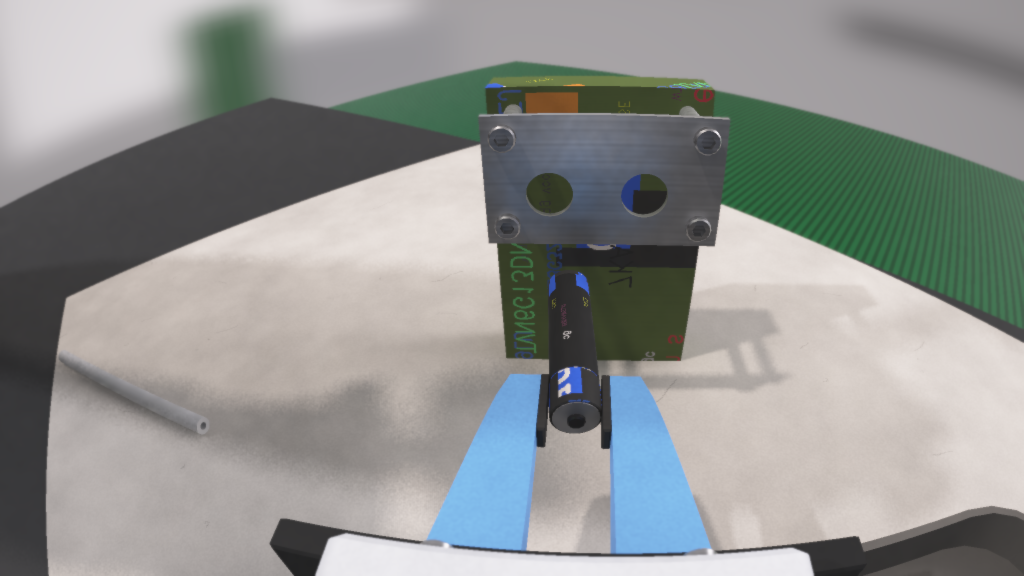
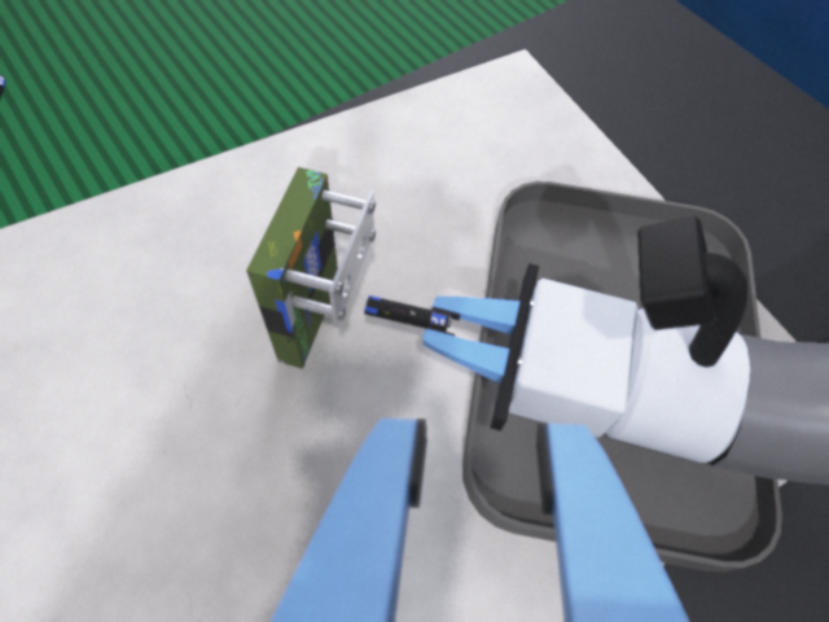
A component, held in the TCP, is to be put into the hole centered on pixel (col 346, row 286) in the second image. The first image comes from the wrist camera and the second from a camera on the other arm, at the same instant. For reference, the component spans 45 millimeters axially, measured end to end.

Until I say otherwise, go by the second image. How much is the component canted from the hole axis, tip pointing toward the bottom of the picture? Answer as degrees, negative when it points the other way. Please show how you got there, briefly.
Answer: Tip at (366, 304)
30 mm back along its center line: (422, 317)
If it were straight, that would be at (421, 319)
The difference has a component of 1.7 px toward the top of the picture
At about 1.93 px/mm, that's 1.7 / 1.93 = 0.9 mm
Its rear end leans asin(0.9 / 30) = 2° that way, so its tip points toward the bottom of the picture
=> 2

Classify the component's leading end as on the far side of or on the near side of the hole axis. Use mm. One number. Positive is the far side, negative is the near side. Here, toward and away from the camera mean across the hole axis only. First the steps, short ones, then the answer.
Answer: The second image: tip at (366, 304), hole at (346, 286)
The first image: tip at (568, 285), hole at (549, 194)
Let g be the gap along the axis, d the offset away from the second image's camera, and s the offset downward in the second image
s ≈ 6.5 mm
In the second image it looks 12.1 mm out along the axis: 0.98 g + 0.2 d = 12.1
In the first image it looks 22.5 mm out along the axis: 0.4 g + 0.73 d + 0.55 s = 22.5
Solving: g = 7.9 mm, d = 21.6 mm
=> 21.6

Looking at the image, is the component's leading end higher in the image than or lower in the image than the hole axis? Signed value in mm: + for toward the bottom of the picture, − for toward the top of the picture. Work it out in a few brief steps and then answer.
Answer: Tip at (366, 304), hole at (346, 286)
Gap along the axis ≈ 7.8 mm
Pushed straight in, it lands at (351, 300)
Its miss has a component of 12.8 px toward the bottom of the picture
Scale that way ≈ 1.98 px/mm
Offset = 12.8 / 1.98 = 6.5 mm
=> 6.5

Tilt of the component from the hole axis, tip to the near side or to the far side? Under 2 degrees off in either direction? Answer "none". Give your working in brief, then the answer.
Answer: If it were straight, the component would be seen about 80° from end-on
It's seen about 85° from end-on
Its rear end leans 85 - 80 = 5° to the far side, so its tip points to the near side
=> Near side
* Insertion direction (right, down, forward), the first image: [0.10, -0.54, 0.84]
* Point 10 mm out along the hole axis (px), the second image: (366, 291)
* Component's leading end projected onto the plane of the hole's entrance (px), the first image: (568, 269)

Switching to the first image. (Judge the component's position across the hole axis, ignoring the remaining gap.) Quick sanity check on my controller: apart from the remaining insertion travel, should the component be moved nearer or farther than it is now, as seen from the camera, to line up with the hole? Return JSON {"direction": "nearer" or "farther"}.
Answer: {"direction": "nearer"}

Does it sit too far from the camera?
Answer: Yes.
